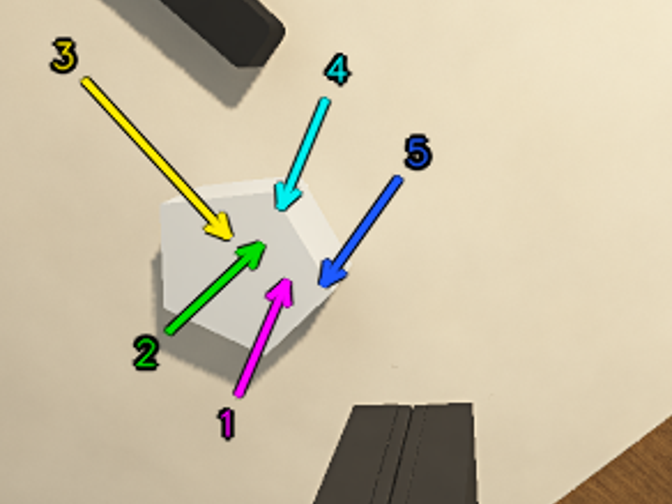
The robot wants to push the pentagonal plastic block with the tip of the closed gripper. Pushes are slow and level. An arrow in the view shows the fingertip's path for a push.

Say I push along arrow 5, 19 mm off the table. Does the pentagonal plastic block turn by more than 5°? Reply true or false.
true
